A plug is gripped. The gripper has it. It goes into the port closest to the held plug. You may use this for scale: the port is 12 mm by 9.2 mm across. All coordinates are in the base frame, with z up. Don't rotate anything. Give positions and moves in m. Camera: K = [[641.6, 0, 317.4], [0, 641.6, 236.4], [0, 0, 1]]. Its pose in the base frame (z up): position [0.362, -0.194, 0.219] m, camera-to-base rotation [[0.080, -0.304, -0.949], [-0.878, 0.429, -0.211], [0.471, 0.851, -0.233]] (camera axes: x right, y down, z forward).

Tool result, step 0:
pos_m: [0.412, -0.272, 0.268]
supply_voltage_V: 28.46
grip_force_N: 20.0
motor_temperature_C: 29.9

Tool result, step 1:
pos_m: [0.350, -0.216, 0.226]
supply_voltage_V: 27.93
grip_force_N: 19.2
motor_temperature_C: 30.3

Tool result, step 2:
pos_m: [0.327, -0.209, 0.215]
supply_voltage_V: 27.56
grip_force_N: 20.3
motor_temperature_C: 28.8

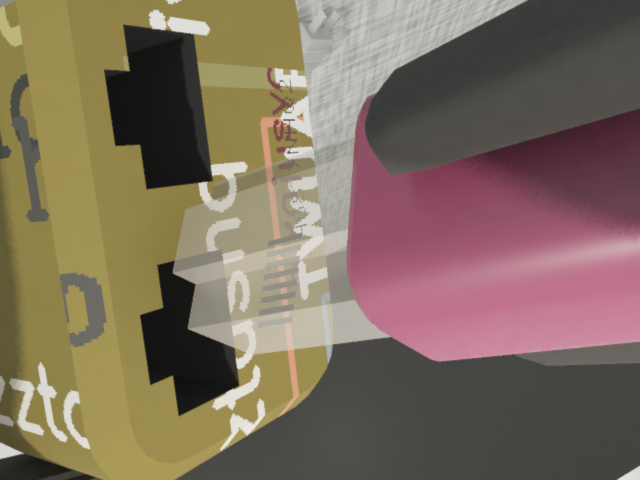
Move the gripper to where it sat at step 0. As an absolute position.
[0.412, -0.272, 0.268]
